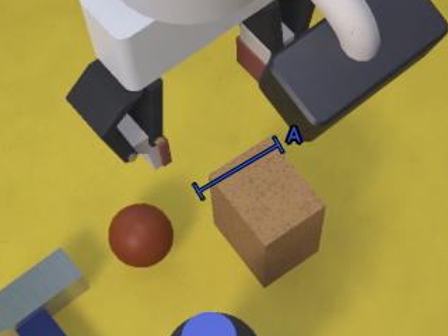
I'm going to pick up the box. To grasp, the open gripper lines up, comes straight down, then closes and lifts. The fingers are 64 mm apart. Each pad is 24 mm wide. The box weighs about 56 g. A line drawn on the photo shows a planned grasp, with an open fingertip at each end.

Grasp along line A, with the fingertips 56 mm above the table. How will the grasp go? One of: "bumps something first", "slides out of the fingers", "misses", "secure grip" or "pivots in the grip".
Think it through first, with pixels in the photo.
Open fingertips: [198, 191] and [278, 144]
Way in: clear.
The fingers overlap it by 20 mm from their tips.
Width at the pads: 48 mm
Once gripped, the pads press on it head-on.
Weight: about 56 g
Center of mass: [266, 215], 28 mm horizontally from the middle of where it's gripped
The pads can hold that.
Answer: secure grip
